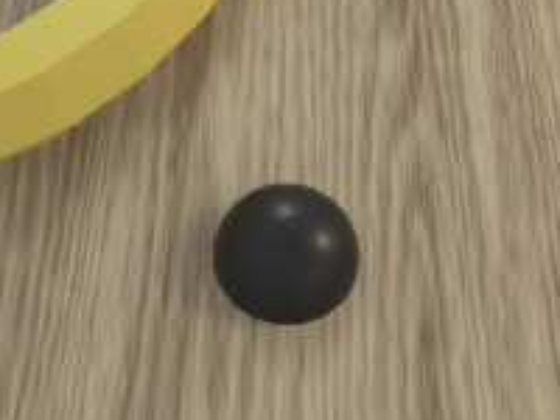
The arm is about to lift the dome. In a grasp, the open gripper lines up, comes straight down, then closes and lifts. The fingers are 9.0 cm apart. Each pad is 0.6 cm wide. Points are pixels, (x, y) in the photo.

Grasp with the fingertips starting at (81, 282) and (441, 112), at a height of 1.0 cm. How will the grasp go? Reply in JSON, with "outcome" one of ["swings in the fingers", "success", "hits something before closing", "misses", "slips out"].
{"outcome": "slips out"}
